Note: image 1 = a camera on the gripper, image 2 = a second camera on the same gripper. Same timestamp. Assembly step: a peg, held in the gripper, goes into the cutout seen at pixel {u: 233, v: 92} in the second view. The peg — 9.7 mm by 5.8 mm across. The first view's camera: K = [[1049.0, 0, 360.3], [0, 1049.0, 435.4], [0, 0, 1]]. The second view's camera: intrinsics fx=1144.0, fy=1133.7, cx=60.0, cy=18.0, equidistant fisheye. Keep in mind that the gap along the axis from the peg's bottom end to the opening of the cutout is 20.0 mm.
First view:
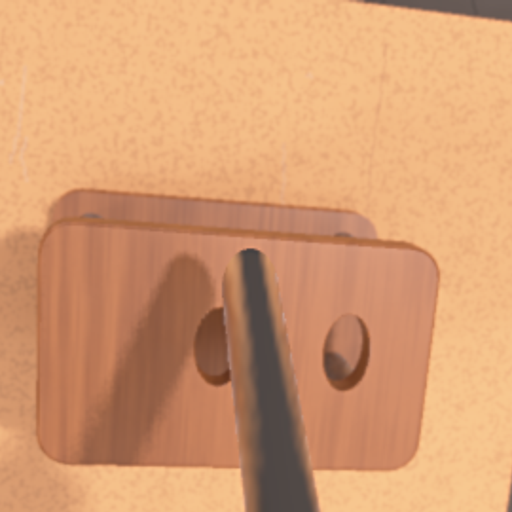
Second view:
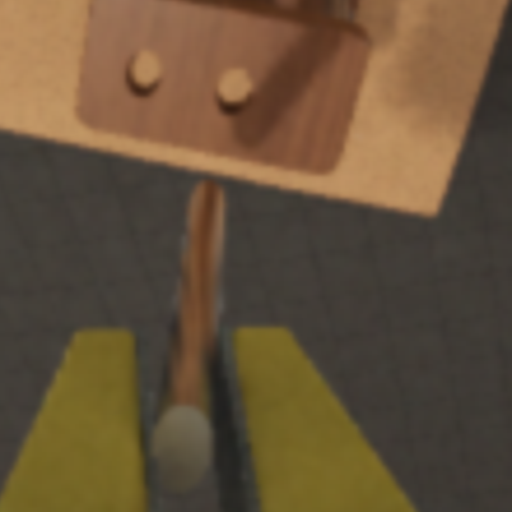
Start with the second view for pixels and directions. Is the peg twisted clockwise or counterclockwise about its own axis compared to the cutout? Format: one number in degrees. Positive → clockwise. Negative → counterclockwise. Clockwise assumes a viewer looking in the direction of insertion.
-6

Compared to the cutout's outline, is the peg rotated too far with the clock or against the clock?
against

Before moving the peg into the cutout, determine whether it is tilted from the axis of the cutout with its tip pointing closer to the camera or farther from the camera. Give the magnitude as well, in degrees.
Farther, 21°

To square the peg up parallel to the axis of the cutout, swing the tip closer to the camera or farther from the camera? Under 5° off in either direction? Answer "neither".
Closer

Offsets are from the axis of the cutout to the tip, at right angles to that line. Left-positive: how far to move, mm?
-1.0 mm

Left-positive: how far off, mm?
1.0 mm

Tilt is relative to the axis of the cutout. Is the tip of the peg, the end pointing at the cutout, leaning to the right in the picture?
No

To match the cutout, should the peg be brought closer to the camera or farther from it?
Closer

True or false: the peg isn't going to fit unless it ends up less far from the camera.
True

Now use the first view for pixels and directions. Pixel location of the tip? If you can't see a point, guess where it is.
(250, 290)

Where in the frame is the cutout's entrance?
(219, 347)

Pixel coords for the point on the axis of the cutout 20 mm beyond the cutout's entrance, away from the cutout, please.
(237, 392)

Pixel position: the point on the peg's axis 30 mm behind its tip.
(278, 484)

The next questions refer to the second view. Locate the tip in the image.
(206, 207)

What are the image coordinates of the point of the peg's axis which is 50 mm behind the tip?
(196, 316)

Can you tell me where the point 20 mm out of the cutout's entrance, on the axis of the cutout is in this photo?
(222, 154)

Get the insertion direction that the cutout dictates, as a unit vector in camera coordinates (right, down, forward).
[0.21, -0.45, 0.87]

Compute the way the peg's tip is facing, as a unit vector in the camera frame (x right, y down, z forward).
[0.15, -0.11, 0.98]

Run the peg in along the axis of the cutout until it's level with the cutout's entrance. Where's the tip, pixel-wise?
(218, 143)

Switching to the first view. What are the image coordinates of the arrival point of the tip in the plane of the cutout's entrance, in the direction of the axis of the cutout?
(229, 258)
